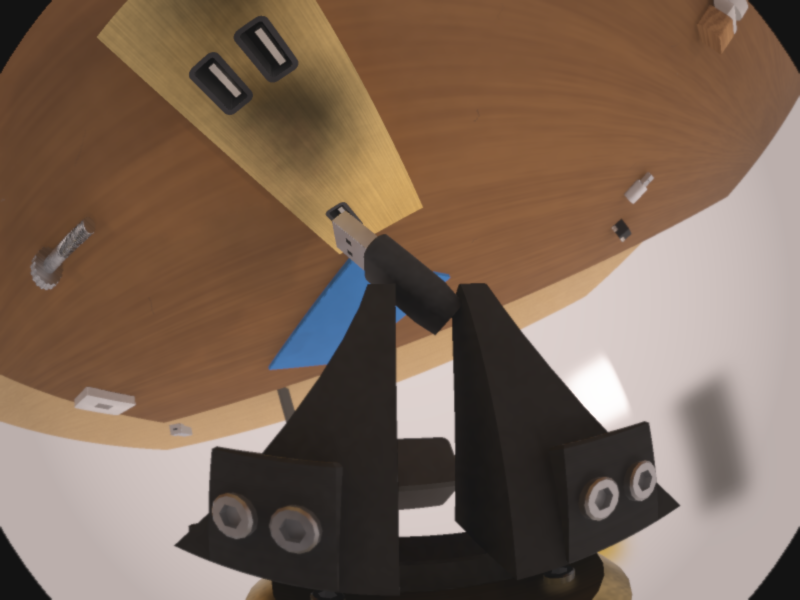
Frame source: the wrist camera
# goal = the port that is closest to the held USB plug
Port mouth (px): (345, 219)
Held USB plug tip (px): (340, 229)
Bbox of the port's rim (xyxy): [328, 204, 360, 232]
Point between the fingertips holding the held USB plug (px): (425, 295)
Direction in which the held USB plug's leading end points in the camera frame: [-0.75, -0.64, 0.17]
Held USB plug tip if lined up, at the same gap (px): (358, 254)
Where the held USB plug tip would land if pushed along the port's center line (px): (327, 193)
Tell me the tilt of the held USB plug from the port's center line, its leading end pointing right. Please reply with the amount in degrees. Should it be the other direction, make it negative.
-26
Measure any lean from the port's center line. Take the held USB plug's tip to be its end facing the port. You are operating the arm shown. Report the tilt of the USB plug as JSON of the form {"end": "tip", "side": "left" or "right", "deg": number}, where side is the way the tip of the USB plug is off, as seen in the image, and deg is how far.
{"end": "tip", "side": "left", "deg": 26}
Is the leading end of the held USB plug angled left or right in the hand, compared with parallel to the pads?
Left
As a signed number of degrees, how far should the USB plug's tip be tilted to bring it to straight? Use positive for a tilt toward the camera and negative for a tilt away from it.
-11°
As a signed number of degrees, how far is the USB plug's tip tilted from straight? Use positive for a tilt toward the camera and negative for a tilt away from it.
+11°
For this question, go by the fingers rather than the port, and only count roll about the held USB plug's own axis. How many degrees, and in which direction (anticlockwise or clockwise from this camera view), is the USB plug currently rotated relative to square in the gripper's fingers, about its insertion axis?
7°, clockwise
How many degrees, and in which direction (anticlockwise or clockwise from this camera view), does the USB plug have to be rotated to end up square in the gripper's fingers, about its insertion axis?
7°, anticlockwise
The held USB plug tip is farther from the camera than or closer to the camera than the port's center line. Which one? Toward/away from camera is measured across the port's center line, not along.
Closer
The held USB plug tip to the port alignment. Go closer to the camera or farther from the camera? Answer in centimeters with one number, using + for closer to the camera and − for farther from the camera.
-1.31
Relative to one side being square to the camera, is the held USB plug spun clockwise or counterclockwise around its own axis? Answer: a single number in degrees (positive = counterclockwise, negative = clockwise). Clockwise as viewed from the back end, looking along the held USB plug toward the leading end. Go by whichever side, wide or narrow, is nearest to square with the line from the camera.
-22
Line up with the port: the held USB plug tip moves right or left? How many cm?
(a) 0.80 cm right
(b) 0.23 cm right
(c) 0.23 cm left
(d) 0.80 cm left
b
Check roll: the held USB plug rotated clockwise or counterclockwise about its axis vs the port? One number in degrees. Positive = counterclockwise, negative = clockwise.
-21
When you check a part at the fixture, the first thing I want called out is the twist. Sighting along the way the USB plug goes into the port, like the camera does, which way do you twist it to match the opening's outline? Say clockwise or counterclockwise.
counterclockwise
